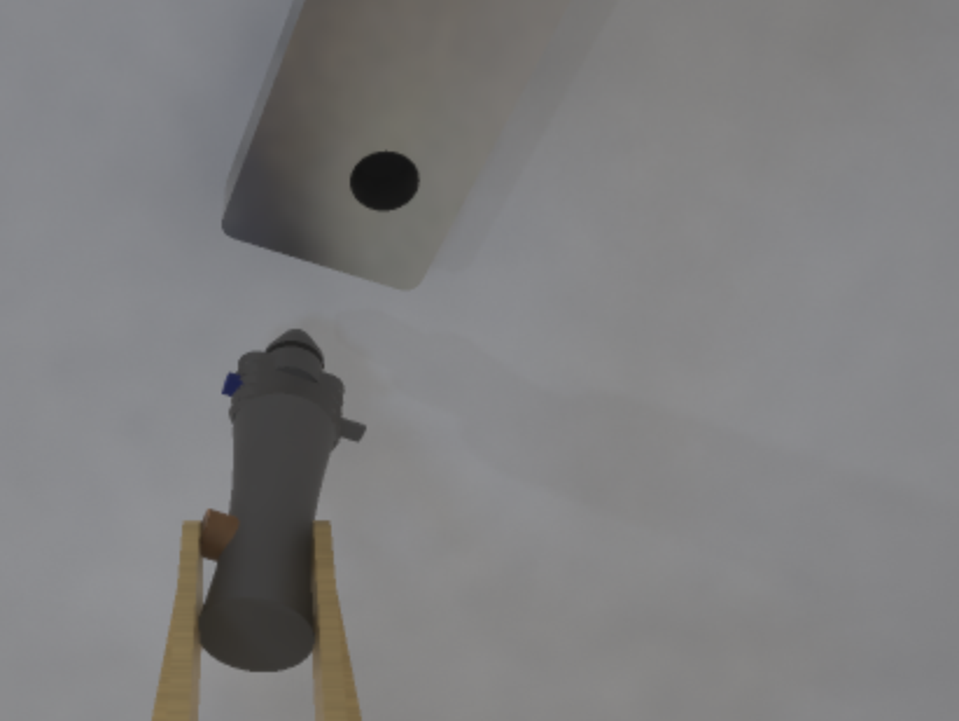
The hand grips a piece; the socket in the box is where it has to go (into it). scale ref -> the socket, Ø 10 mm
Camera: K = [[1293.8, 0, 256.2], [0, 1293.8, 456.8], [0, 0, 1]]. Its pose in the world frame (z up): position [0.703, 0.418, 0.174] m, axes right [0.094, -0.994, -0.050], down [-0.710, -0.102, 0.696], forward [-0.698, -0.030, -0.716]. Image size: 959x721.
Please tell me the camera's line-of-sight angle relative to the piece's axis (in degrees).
39 deg
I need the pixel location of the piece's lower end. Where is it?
(296, 340)
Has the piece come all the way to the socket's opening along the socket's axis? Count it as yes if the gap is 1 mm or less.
Yes
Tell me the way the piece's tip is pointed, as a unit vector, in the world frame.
[0.01, -0.06, -1.00]
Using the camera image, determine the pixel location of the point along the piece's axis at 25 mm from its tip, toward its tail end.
(281, 447)
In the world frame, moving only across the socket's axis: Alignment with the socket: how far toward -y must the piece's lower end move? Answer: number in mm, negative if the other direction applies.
9.2
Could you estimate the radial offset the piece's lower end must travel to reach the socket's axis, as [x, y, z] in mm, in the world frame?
[30.7, -9.2, 0.0]
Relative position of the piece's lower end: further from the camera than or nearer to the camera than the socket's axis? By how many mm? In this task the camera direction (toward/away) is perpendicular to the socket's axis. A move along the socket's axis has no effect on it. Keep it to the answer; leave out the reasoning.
Further, 29.2 mm
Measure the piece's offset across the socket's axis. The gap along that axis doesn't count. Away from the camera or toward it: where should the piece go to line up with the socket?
Toward it
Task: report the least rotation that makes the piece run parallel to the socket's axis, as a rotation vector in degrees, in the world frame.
[3, 0, 0]
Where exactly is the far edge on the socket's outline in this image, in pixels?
(383, 211)
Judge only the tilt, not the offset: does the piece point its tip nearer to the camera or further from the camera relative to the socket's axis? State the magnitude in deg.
0 deg
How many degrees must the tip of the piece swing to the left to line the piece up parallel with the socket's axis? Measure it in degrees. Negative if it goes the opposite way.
3
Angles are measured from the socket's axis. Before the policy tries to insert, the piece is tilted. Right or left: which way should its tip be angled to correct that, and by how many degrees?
Left, 3 degrees
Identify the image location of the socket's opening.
(384, 181)
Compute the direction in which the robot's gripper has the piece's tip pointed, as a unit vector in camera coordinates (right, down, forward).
[0.11, -0.70, 0.71]
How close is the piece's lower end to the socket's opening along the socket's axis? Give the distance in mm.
0.3 mm
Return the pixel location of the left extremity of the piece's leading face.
(281, 339)
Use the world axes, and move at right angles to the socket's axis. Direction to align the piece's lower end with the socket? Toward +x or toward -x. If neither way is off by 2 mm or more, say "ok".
+x
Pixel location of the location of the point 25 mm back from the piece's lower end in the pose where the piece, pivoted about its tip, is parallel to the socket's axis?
(291, 448)
